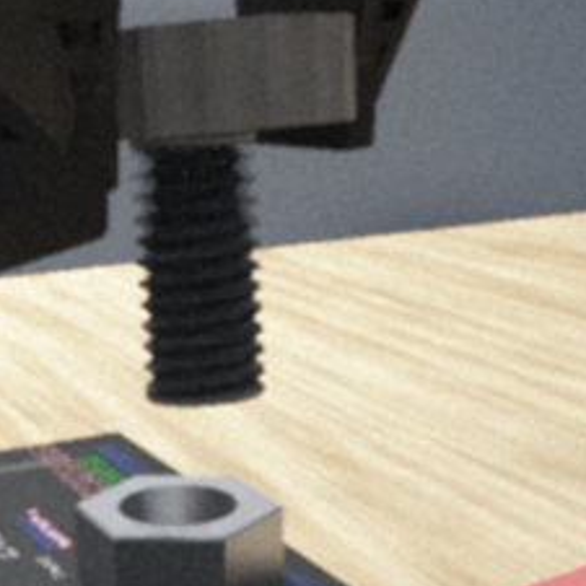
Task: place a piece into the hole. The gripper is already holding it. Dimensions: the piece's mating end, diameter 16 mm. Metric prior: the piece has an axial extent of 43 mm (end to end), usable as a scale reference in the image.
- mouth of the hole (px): [177, 504]
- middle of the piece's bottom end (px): [205, 395]
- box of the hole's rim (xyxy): [117, 484, 238, 526]
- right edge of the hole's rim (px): [238, 503]
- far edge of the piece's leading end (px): [204, 385]
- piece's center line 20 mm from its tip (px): [196, 234]
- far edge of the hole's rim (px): [178, 484]
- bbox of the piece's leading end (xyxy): [148, 384, 262, 407]
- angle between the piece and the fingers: 7 degrees
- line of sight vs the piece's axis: 79 degrees
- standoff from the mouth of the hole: 16.2 mm
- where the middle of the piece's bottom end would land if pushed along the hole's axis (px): [206, 515]
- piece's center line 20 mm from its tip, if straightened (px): [203, 235]
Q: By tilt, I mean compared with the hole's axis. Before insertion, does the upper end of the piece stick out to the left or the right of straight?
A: left
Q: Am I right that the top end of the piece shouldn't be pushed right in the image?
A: No
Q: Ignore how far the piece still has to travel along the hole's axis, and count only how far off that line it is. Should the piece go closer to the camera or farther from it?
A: Farther
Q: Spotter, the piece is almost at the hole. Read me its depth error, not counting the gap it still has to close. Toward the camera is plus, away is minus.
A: +4.3 mm
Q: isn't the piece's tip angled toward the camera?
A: yes
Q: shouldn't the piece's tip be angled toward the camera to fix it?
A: no
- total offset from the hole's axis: 5.8 mm
